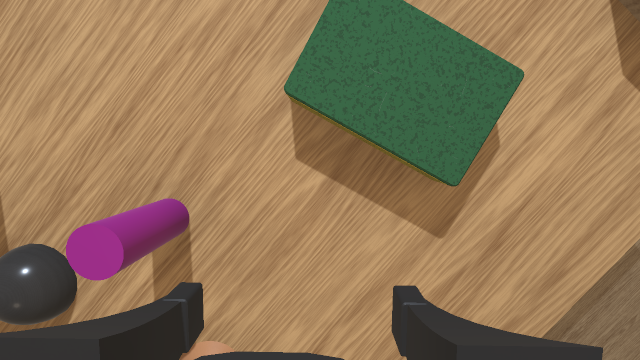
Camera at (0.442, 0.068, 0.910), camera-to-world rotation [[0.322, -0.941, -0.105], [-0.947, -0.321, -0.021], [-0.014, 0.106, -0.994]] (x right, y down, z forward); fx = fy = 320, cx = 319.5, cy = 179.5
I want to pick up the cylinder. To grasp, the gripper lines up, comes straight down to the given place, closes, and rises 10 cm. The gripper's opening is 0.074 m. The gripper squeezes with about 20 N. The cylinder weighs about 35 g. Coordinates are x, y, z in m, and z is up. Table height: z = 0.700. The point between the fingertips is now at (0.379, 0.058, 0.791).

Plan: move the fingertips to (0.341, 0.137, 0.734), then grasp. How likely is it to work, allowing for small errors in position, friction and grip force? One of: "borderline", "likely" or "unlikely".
unlikely
